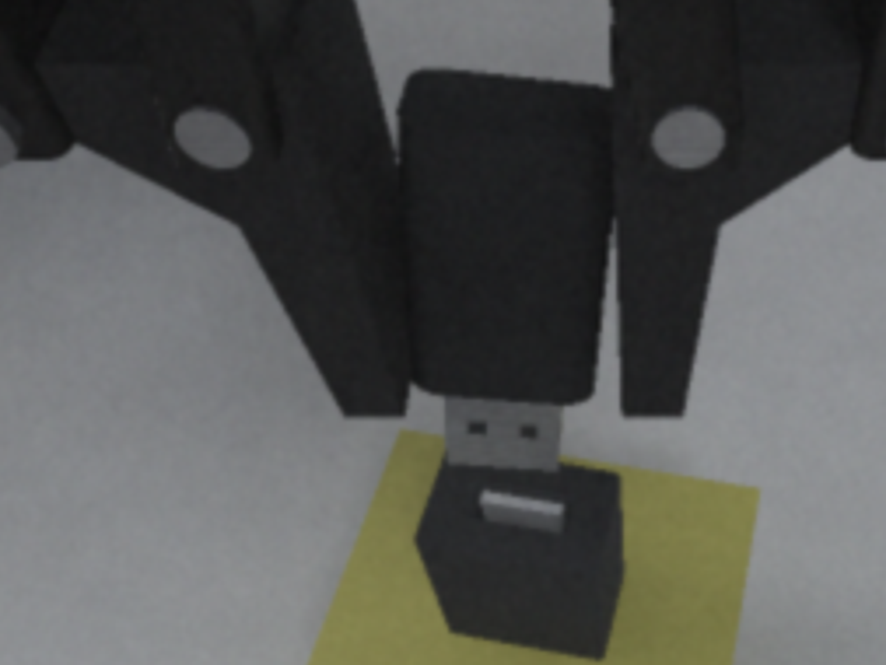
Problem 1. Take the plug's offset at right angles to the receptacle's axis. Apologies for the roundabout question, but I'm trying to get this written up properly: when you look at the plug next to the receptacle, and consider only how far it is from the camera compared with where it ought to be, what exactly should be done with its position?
Move it closer to the camera
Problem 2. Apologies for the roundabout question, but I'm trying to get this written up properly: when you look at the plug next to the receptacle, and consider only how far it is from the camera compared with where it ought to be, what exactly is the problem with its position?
It's too far from the camera
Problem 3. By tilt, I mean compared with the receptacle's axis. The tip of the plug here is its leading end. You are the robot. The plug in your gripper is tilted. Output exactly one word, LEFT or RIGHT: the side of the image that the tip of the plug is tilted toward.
LEFT
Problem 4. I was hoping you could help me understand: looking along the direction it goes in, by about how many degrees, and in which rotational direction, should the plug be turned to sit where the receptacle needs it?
11° clockwise
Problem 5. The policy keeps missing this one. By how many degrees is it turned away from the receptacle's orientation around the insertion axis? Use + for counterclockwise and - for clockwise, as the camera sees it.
11°
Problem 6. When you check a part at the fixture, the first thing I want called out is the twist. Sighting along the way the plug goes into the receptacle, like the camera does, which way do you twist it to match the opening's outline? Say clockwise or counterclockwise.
clockwise
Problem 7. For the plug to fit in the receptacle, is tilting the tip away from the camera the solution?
Yes
